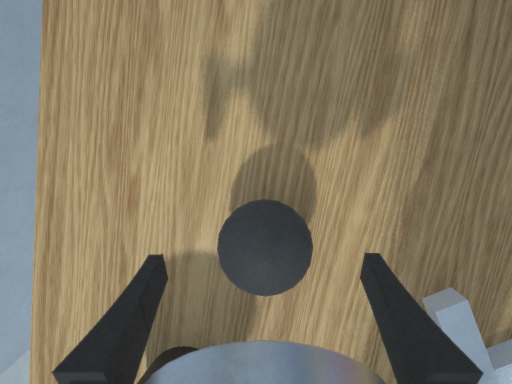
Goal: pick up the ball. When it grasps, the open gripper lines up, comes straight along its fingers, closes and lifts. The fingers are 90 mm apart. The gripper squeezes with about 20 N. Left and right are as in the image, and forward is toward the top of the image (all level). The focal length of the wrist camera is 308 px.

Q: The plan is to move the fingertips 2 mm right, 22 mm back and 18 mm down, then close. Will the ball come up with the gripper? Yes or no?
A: No

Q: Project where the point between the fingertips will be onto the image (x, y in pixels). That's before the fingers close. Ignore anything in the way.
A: [266, 291]

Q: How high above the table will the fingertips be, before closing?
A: 60 mm

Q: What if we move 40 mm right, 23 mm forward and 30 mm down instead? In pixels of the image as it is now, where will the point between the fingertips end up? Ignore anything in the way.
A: [337, 203]
